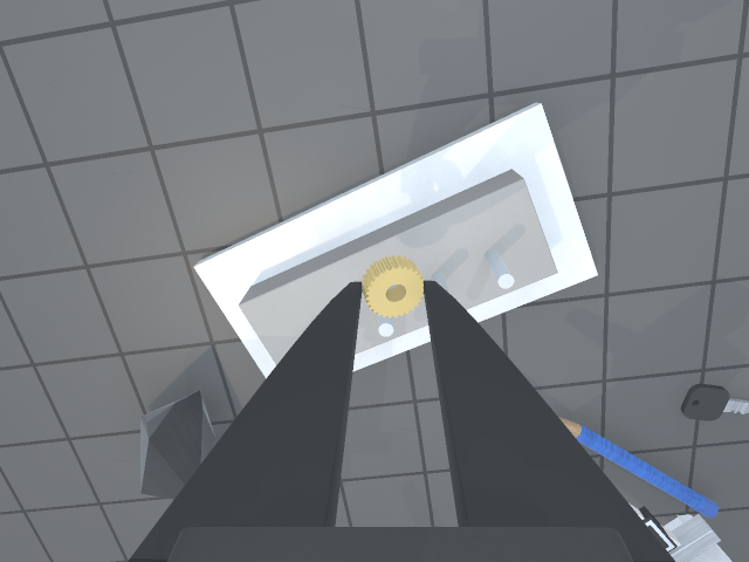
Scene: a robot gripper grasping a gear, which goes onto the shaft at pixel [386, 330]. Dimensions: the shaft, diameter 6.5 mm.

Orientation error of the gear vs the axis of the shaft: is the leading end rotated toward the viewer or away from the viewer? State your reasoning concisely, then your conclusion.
Leading end at (390, 280)
10 mm back along its center line: (396, 294)
If it were straight, that would be at (390, 291)
The difference has a component of 4.3 px away from the viewer
At about 2.4 px/mm, that's 4.3 / 2.4 = 1.8 mm
Its tail end leans asin(1.8 / 10) = 10° that way, so its leading end points toward the viewer
So: toward

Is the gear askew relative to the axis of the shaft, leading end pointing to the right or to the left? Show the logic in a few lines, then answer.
Leading end at (390, 280)
10 mm back along its center line: (396, 294)
If it were straight, that would be at (390, 291)
The difference has a component of 6.7 px to the right
At about 2.63 px/mm, that's 6.7 / 2.63 = 2.5 mm
Its tail end leans asin(2.5 / 10) = 14° that way, so its leading end points to the left
So: left

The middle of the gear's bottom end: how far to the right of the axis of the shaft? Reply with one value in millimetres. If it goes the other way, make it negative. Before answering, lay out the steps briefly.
Leading end at (390, 280), shaft at (386, 330)
Gap along the axis ≈ 5.0 mm
Pushed straight on, it lands at (390, 276)
Its miss has a component of 3.9 px to the right
Scale that way ≈ 2.4 px/mm
Offset = 3.9 / 2.4 = 1.6 mm
So: 1.6

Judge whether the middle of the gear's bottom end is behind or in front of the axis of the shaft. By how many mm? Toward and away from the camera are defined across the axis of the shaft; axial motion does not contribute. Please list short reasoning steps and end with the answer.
Leading end at (390, 280), shaft at (386, 330)
Gap along the axis ≈ 5.0 mm
Pushed straight on, it lands at (390, 276)
Its miss has a component of 54.0 px toward the viewer
Scale that way ≈ 2.17 px/mm
Offset = 54.0 / 2.17 = 24.9 mm
So: in front, 24.9 mm
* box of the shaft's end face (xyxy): [378, 323, 393, 336]
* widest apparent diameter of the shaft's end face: 15 px
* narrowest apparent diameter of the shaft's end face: 13 px
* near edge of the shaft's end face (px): (386, 323)
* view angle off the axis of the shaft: 28 degrees
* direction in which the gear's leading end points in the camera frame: [-0.23, -0.53, 0.82]
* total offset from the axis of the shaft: 24.9 mm
